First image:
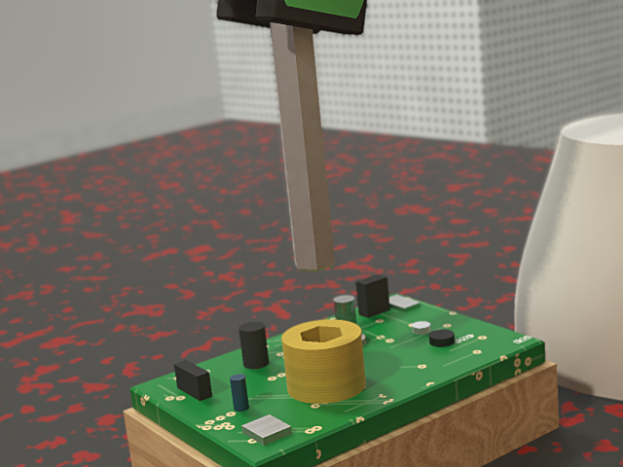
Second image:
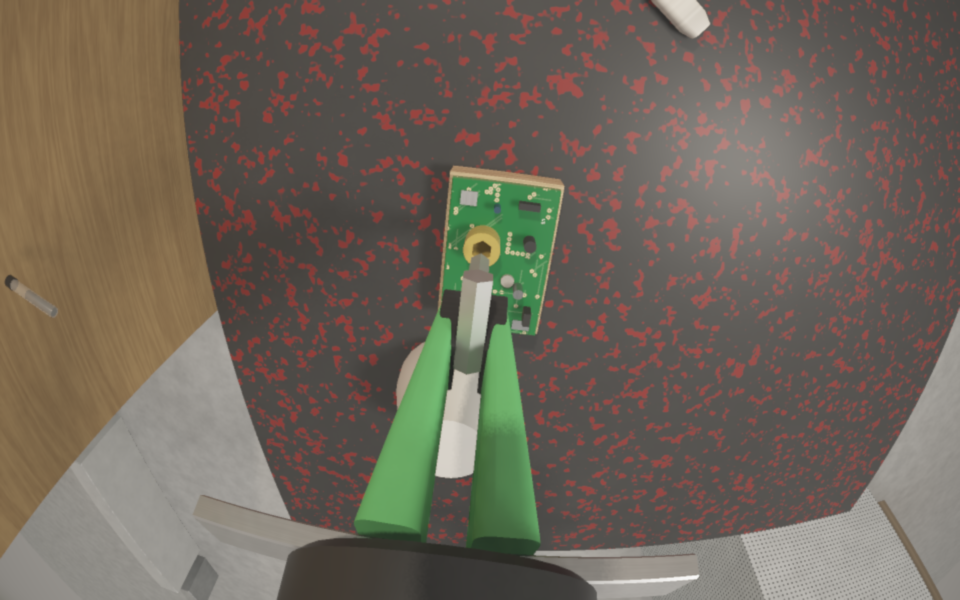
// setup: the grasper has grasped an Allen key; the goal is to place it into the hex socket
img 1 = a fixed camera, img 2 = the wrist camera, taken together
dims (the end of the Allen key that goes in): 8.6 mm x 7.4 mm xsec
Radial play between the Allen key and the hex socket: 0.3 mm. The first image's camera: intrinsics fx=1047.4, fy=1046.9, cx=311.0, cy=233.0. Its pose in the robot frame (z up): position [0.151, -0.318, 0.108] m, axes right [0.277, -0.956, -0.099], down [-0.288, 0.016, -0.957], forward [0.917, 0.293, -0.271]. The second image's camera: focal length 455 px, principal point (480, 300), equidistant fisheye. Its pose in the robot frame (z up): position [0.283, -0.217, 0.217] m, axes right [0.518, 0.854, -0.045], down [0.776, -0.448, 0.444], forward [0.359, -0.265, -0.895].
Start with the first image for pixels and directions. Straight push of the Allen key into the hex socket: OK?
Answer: Yes. It's lined up and straight, so guide it straight in.
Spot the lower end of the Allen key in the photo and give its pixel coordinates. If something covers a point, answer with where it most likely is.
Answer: (315, 265)
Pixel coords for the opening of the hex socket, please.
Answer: (321, 334)
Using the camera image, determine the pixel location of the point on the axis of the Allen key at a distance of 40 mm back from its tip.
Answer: (294, 60)
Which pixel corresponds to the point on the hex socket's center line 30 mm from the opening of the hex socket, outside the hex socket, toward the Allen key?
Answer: (306, 187)
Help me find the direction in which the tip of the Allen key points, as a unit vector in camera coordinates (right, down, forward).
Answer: [0.10, 0.96, 0.27]
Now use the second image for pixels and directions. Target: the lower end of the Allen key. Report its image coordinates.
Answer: (479, 262)
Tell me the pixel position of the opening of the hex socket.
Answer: (481, 250)
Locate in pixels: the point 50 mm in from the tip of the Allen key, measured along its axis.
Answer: (472, 323)
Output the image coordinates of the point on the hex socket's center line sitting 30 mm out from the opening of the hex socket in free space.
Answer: (478, 278)
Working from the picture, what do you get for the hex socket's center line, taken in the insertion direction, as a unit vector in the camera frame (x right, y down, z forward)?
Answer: [0.04, -0.44, 0.90]
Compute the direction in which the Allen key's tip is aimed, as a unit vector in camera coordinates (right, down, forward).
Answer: [0.05, -0.45, 0.89]
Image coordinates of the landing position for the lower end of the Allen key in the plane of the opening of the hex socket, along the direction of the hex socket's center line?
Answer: (481, 250)
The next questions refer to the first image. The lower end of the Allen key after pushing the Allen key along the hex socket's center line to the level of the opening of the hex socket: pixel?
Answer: (322, 334)
